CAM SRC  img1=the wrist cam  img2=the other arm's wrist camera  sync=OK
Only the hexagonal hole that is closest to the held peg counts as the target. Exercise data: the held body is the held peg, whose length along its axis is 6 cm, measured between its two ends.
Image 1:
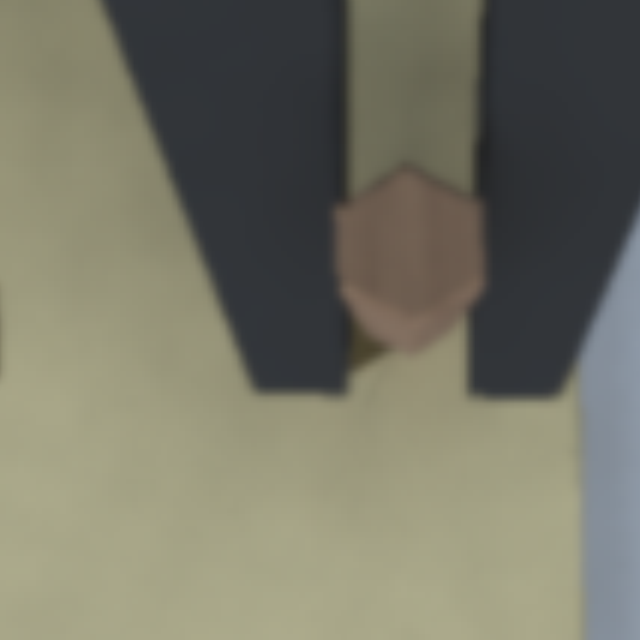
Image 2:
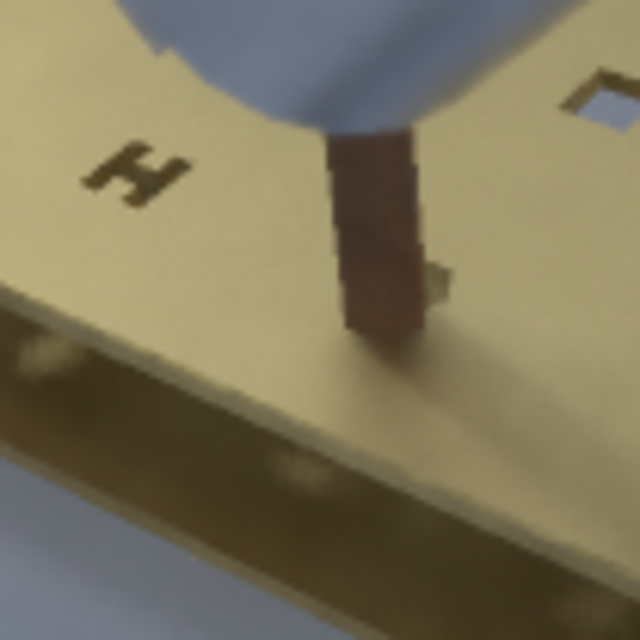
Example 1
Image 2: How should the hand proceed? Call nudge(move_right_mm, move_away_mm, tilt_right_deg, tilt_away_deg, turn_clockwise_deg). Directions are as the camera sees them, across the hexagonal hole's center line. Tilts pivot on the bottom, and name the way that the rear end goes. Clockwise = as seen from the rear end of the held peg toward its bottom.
nudge(2.4, 4.1, -2, 0, 2)
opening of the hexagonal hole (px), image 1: (351, 324)
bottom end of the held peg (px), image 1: (409, 310)
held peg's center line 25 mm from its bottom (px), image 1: (409, 291)
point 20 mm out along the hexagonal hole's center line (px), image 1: (349, 320)
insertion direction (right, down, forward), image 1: [-0.07, -0.06, 1.00]
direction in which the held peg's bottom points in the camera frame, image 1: [-0.04, -0.03, 1.00]
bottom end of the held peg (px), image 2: (386, 317)
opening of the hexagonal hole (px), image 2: (410, 285)
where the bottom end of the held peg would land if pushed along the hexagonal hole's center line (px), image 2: (387, 319)
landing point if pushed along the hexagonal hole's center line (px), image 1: (409, 310)
